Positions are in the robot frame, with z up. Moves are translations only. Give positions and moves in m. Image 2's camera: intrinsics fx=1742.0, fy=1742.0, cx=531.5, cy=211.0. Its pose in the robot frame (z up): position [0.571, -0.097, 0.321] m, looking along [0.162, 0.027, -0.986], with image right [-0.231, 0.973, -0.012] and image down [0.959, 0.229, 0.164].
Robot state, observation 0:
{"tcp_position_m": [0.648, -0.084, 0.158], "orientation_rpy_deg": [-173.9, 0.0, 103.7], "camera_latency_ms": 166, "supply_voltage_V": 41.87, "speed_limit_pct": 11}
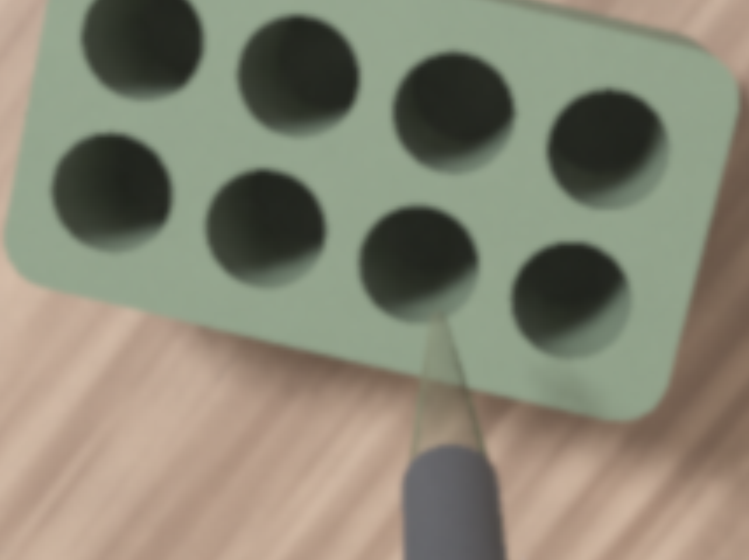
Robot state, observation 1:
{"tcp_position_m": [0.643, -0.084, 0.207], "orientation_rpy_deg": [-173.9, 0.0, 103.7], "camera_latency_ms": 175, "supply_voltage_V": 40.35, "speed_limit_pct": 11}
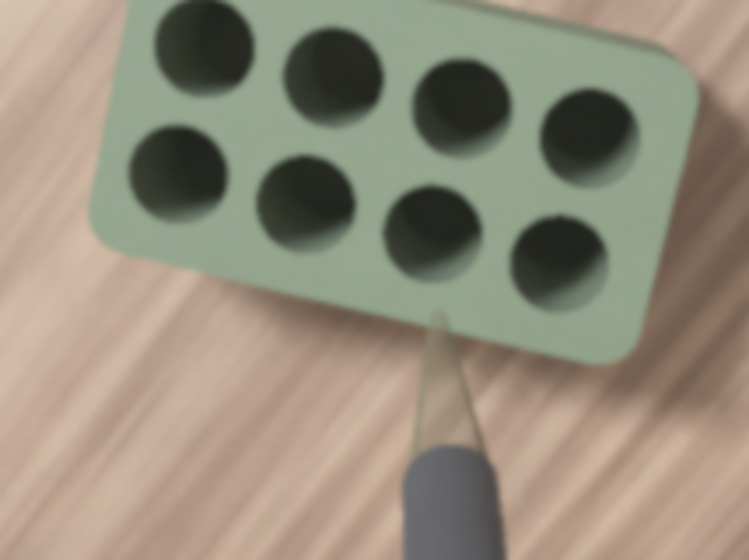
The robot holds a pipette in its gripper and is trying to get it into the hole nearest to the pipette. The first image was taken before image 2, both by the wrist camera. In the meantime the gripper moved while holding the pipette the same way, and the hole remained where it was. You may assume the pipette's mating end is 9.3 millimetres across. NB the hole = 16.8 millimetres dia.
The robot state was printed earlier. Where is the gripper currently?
[0.643, -0.084, 0.207]
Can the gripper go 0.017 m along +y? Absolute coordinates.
[0.643, -0.067, 0.207]
